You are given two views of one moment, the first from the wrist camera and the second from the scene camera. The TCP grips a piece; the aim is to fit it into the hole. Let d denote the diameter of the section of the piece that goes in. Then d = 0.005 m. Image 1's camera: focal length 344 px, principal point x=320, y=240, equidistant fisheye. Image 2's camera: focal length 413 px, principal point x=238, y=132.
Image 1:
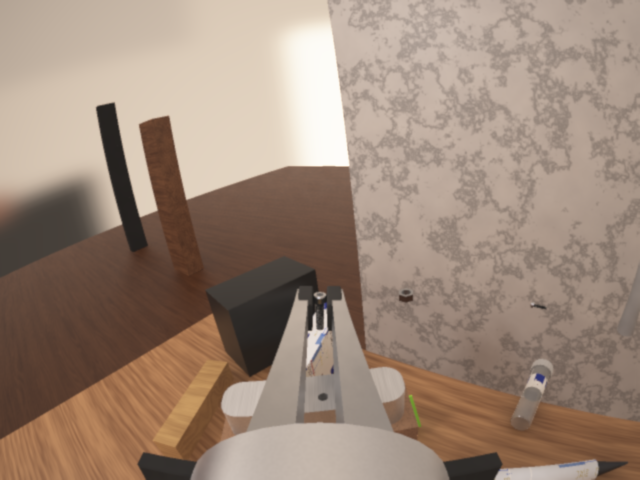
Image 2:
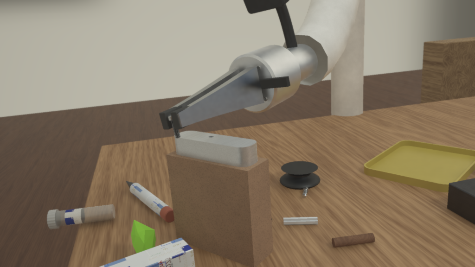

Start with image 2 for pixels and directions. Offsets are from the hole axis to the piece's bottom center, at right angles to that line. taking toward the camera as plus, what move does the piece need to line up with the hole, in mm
-30.8 mm
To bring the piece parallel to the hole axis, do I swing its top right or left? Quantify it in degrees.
Right, 8.7 degrees
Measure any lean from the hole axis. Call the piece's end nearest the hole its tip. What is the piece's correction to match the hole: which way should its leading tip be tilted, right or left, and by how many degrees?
Left, 8.7 degrees
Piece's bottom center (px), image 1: x=320, y=328
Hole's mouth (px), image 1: x=323, y=396
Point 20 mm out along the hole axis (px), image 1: x=317, y=368
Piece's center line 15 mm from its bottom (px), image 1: x=320, y=305
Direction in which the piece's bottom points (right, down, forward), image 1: [0.00, 0.96, 0.28]
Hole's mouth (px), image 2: x=210, y=136
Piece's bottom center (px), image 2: x=178, y=137
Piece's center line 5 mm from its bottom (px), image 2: x=176, y=132
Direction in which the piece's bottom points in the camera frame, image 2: [0.22, 0.94, 0.26]
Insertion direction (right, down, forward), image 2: [0.07, 0.96, 0.28]
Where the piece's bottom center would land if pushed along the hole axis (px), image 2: x=179, y=149
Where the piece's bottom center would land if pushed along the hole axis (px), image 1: x=322, y=343
